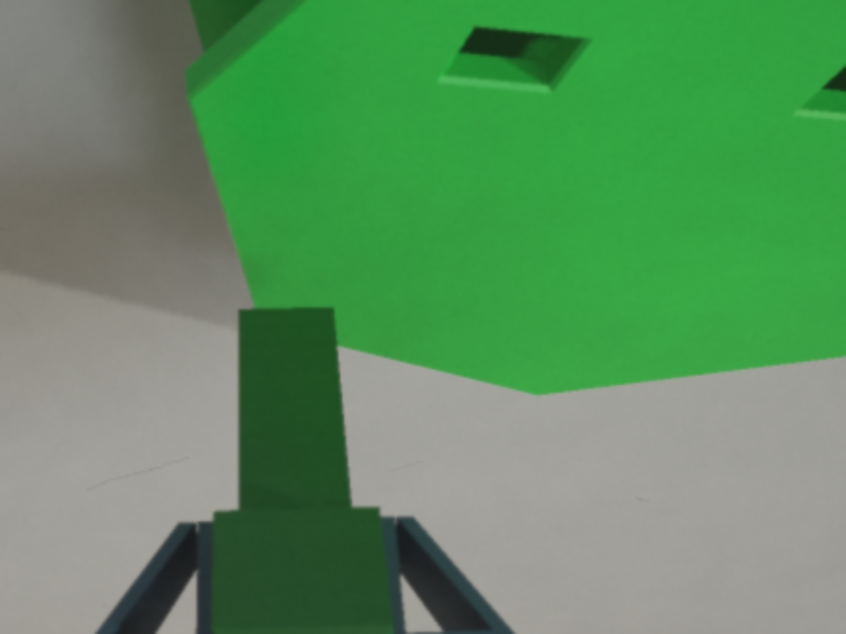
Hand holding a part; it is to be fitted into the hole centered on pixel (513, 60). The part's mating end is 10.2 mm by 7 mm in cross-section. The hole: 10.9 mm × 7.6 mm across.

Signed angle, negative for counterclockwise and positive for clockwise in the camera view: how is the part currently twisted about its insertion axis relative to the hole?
-15°
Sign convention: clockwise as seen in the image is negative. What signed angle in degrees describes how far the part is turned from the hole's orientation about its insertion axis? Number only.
15
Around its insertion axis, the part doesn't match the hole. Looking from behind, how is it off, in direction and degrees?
Counter-clockwise by 15°
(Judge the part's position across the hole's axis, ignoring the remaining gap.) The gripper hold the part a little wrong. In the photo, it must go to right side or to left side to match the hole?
Right side
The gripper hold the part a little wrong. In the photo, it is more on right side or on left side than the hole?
Left side
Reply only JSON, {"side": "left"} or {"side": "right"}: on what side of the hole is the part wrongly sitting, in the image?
{"side": "left"}
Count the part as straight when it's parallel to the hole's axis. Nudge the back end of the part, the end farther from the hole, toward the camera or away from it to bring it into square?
Away from it
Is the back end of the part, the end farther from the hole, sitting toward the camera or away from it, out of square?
Toward the camera
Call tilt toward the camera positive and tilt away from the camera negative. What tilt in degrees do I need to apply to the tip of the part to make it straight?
+25°
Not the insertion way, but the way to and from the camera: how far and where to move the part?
29.2 mm closer to the camera
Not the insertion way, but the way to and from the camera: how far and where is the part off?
29.2 mm too far from the camera
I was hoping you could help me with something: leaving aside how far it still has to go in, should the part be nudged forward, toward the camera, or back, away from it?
forward
